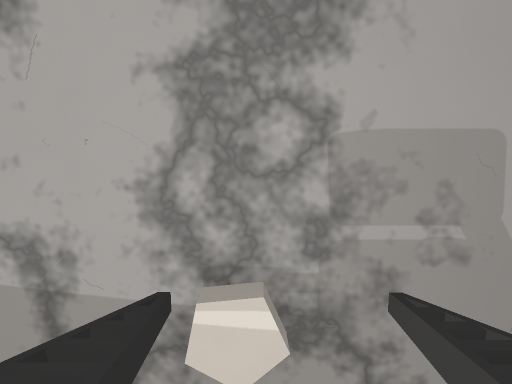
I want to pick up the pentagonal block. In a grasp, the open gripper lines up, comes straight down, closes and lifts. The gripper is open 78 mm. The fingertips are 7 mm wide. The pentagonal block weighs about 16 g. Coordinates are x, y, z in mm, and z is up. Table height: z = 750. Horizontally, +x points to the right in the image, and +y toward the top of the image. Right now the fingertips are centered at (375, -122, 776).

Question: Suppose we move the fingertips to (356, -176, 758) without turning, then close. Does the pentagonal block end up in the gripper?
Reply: No.

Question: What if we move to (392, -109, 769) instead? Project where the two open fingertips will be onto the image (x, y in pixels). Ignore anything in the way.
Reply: (221, 257) and (422, 258)

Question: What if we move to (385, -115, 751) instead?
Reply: (213, 253) and (378, 253)

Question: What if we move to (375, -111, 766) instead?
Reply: (180, 259) and (374, 260)

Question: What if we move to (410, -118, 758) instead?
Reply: (266, 267) and (445, 267)
